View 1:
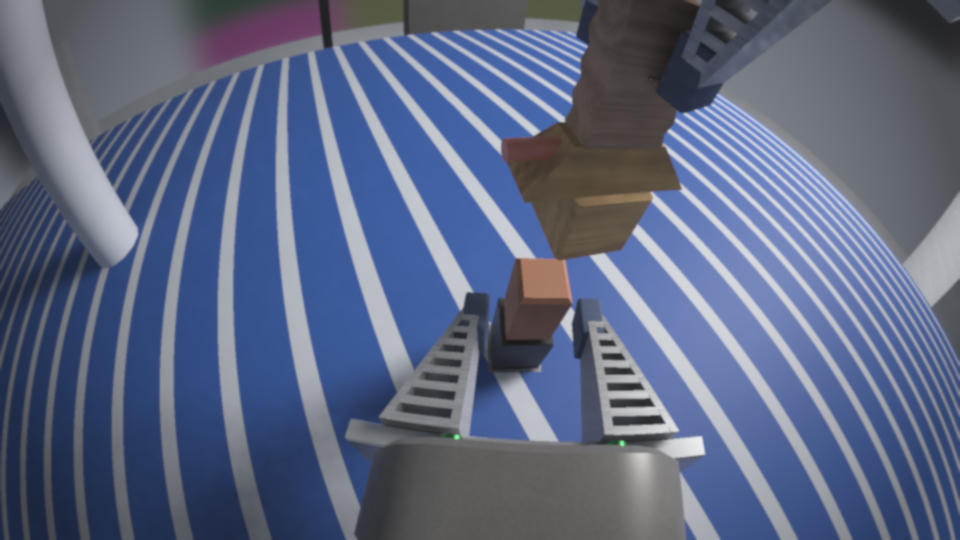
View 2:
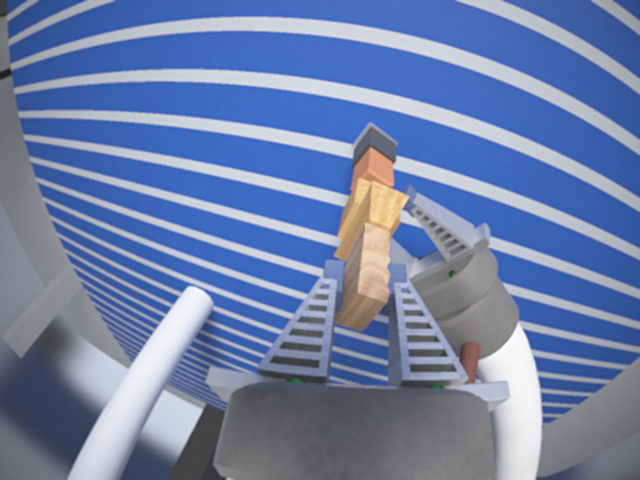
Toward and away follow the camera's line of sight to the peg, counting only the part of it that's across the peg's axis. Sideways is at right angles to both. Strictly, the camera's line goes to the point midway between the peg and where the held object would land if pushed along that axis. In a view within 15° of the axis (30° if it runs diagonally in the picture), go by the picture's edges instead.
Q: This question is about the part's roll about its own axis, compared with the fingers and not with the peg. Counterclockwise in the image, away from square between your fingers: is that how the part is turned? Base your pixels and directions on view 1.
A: No
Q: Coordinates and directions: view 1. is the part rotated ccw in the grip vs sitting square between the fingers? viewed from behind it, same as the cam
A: no
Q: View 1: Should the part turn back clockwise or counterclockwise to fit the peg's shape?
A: clockwise
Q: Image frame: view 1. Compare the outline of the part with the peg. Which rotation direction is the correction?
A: Clockwise
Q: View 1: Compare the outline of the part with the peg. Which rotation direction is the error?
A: Counterclockwise
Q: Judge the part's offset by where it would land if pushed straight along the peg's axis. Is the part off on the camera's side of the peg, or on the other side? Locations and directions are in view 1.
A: the other side
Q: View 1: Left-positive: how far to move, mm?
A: 2.9 mm
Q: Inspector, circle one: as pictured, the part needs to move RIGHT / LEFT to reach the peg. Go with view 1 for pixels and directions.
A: Left
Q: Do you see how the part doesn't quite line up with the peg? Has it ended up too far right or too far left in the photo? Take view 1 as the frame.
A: It's ended up too far right.
